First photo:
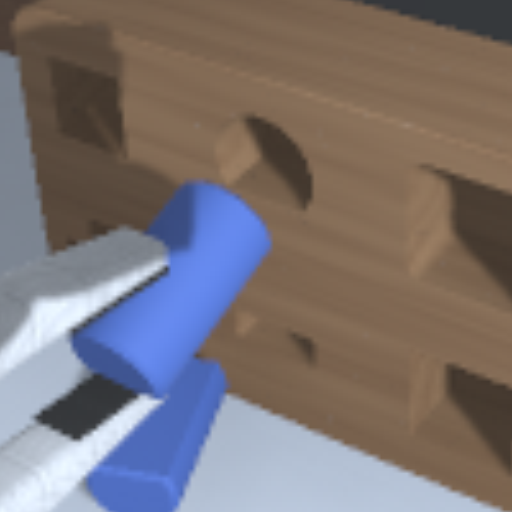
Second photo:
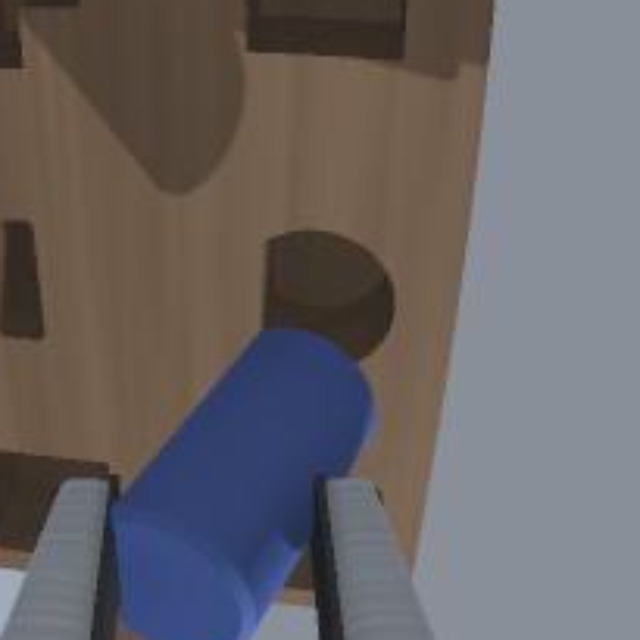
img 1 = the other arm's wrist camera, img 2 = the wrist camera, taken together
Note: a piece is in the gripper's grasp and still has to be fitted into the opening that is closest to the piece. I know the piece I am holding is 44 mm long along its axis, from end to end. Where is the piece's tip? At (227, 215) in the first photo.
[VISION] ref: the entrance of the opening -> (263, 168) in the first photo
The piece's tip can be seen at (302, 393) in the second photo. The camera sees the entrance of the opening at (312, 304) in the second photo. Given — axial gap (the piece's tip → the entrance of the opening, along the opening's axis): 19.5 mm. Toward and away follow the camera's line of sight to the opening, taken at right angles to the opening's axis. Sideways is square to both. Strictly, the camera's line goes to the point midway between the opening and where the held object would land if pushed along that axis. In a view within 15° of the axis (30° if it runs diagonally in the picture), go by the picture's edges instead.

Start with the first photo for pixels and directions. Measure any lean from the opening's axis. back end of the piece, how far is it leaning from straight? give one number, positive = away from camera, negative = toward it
+13°
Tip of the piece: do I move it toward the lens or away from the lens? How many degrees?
Away from the lens, 13°
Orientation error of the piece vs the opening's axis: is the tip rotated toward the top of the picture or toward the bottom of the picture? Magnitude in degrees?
up, 12 degrees
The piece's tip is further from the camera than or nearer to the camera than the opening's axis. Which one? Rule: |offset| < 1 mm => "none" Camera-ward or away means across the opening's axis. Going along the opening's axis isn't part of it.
nearer
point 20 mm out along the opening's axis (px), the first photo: (211, 211)
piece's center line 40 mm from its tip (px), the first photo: (124, 353)
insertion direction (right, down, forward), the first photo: [0.51, -0.51, 0.70]
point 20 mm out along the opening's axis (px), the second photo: (302, 374)
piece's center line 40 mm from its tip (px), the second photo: (177, 568)
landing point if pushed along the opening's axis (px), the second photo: (312, 324)
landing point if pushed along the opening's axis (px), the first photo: (277, 172)
